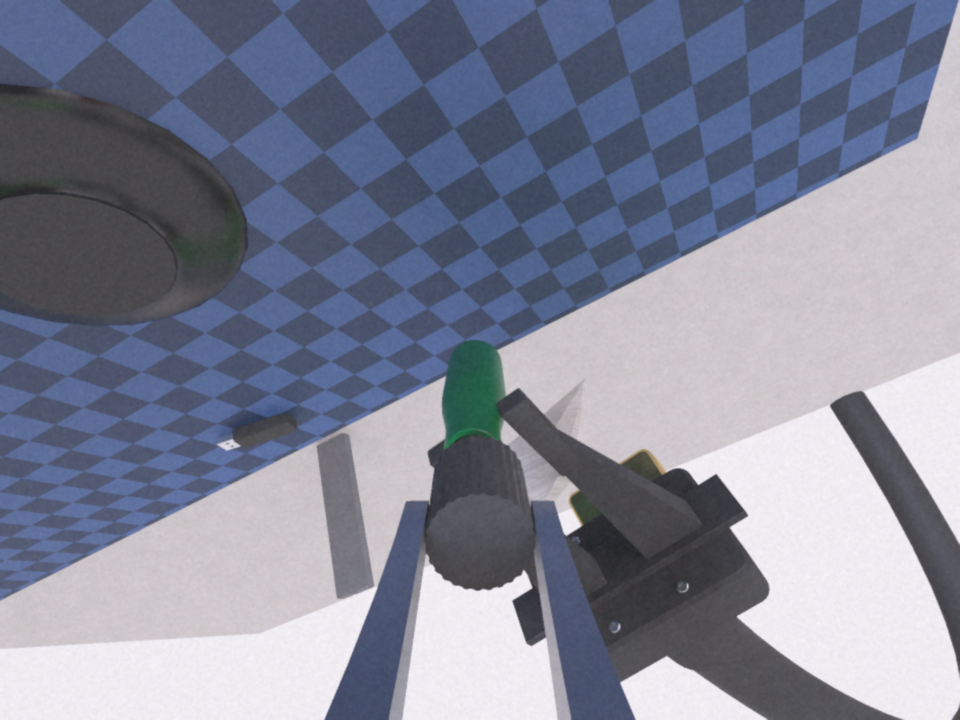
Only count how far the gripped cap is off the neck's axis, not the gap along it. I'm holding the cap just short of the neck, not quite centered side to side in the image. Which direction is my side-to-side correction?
Leftward.

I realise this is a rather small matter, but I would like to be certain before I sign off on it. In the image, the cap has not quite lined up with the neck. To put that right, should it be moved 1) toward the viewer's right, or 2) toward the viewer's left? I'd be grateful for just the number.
2

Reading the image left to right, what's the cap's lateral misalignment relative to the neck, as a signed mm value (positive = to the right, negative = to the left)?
+1.6 mm
